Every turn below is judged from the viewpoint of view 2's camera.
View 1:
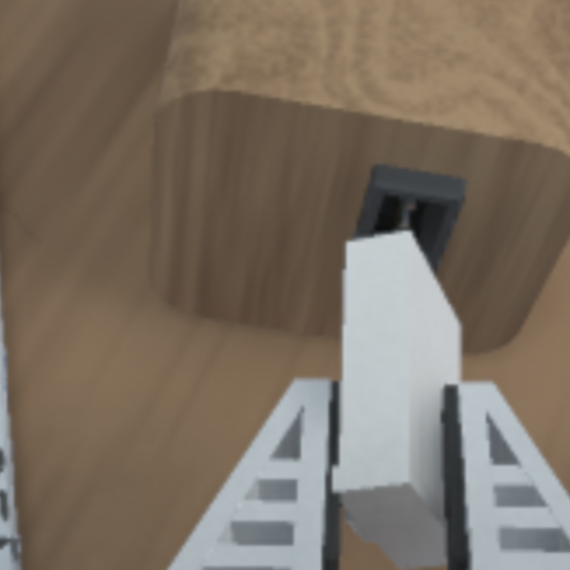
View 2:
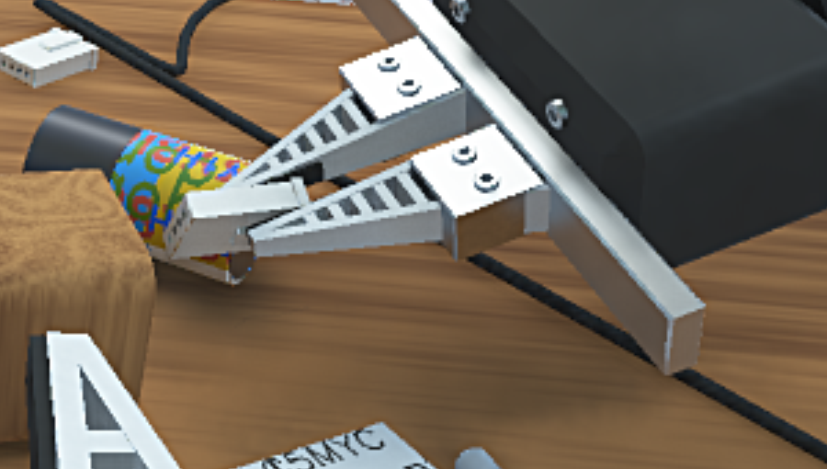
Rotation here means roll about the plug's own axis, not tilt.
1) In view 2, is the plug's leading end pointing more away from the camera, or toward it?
Toward
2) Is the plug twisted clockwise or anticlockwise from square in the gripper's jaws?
Clockwise
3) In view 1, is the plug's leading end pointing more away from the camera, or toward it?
Away
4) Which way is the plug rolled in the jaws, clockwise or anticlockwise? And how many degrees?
20° clockwise
